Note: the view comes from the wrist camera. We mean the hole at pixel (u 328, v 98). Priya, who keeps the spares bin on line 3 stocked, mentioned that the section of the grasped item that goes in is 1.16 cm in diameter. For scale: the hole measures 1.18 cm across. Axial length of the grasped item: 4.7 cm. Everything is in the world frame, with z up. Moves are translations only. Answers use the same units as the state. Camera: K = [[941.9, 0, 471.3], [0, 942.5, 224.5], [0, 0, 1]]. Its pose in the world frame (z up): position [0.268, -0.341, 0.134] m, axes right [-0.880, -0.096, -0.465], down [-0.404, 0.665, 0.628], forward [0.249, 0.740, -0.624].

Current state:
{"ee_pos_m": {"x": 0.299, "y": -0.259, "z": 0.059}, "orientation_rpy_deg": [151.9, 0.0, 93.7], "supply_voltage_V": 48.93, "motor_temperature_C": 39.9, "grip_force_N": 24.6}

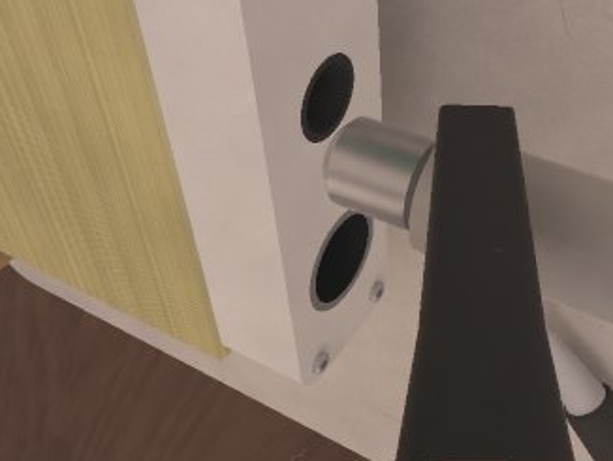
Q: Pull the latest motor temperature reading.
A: 39.9 C
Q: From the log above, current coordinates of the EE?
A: {"x": 0.299, "y": -0.259, "z": 0.059}
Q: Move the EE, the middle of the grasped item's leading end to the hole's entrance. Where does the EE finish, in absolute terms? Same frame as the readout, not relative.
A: {"x": 0.316, "y": -0.245, "z": 0.037}
